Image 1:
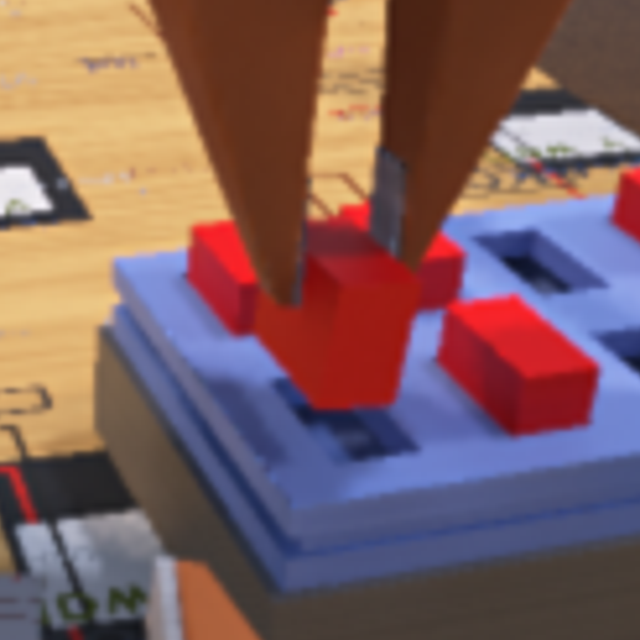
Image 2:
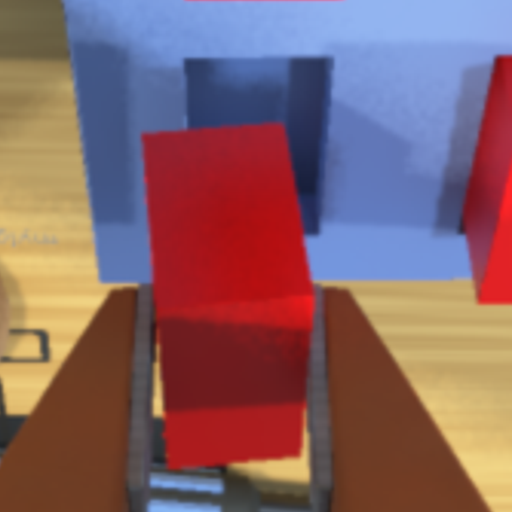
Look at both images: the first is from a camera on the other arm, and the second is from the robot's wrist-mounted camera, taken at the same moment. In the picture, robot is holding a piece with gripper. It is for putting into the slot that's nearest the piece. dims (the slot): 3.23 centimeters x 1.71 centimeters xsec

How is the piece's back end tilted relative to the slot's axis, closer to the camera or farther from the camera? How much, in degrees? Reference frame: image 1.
3° farther
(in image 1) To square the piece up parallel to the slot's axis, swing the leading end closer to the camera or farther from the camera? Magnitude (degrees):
3° farther
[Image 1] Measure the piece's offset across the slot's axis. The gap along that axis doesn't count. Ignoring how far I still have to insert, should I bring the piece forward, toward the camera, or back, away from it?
I should bring it back.
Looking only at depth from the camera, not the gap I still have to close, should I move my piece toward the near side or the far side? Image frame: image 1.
Toward the far side.
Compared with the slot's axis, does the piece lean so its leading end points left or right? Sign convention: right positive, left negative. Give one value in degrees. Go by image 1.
-4
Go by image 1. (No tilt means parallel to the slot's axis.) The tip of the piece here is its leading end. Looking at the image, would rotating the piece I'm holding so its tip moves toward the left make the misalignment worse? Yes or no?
Yes
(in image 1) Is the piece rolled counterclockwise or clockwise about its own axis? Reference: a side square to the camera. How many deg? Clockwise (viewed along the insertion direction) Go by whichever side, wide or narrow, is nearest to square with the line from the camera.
29° counterclockwise
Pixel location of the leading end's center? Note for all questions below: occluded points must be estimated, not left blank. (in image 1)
(320, 368)
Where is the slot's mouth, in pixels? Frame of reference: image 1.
(341, 414)
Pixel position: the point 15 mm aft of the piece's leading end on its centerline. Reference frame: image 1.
(335, 294)
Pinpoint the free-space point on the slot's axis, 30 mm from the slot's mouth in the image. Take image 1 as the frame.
(359, 270)
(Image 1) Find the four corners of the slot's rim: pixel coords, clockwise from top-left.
(267, 380), (347, 368), (422, 451), (334, 465)
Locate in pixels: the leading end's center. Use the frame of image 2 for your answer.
(213, 218)
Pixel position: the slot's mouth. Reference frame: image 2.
(256, 153)
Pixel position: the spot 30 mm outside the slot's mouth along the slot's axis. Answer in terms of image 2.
(263, 359)
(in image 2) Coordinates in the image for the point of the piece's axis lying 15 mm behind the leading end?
(226, 322)
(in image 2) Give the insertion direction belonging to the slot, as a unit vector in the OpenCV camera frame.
[-0.01, -0.77, 0.64]
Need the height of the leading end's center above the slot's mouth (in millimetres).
10.5
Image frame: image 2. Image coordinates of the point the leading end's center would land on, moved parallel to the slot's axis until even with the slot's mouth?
(213, 152)
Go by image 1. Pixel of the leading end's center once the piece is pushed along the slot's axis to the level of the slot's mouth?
(315, 417)
